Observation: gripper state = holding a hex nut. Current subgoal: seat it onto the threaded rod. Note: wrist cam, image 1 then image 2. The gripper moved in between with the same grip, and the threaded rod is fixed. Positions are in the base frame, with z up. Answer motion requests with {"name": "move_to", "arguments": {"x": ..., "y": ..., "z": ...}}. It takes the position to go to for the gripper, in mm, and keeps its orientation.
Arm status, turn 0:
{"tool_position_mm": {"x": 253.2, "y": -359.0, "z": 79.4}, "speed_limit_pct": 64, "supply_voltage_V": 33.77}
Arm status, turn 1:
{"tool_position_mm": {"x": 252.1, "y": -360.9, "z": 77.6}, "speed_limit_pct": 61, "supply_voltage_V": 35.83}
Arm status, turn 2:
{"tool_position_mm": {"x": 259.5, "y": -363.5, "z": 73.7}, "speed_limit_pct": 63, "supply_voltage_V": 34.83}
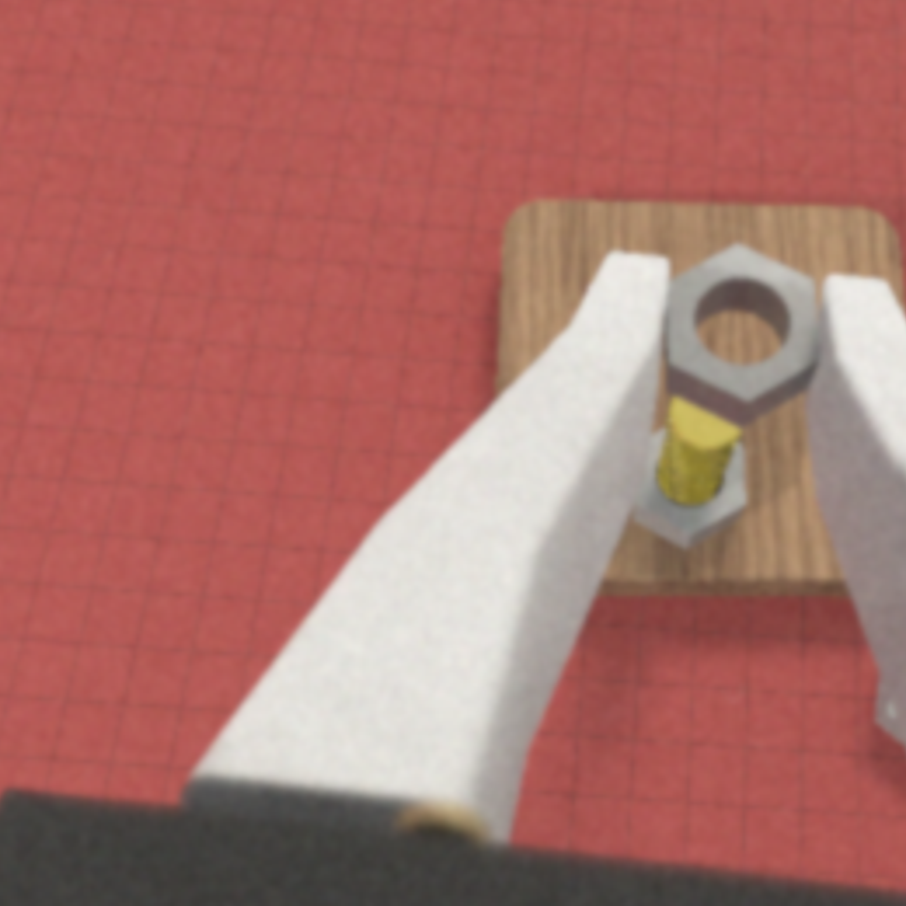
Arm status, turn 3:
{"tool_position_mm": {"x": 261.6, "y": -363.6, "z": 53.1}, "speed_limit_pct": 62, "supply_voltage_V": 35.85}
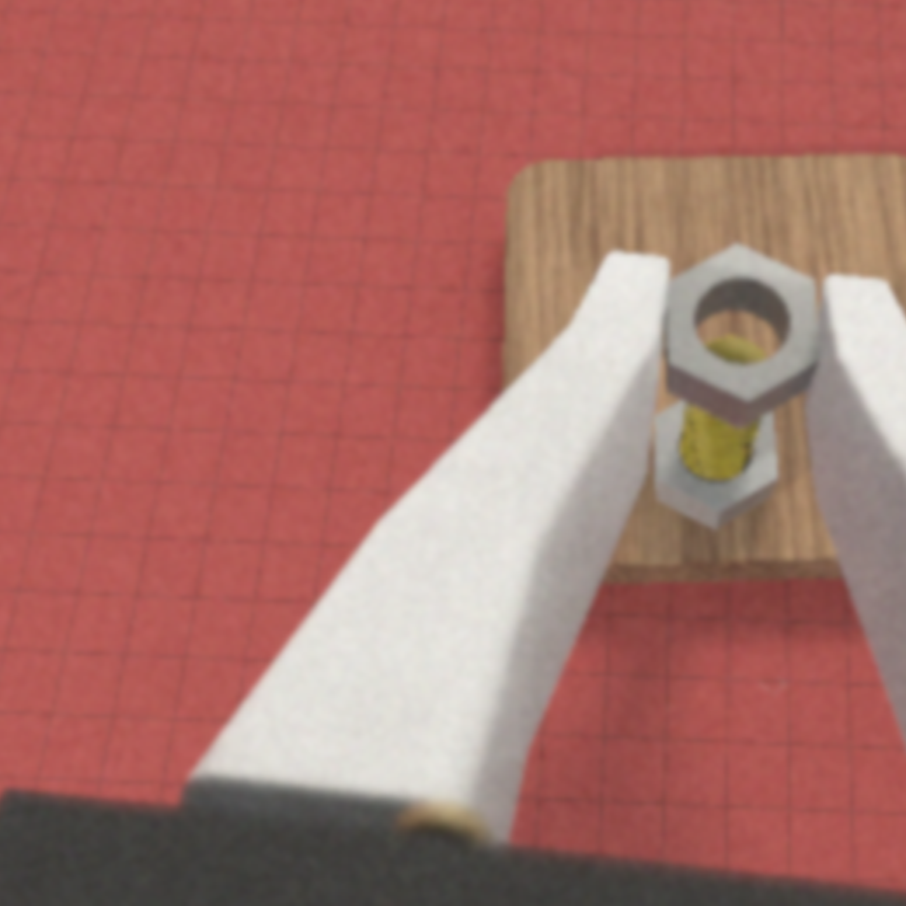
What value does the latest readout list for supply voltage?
35.85 V
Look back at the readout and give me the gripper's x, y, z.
{"x": 261.6, "y": -363.6, "z": 53.1}
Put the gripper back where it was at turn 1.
{"name": "move_to", "arguments": {"x": 252.1, "y": -360.9, "z": 77.6}}
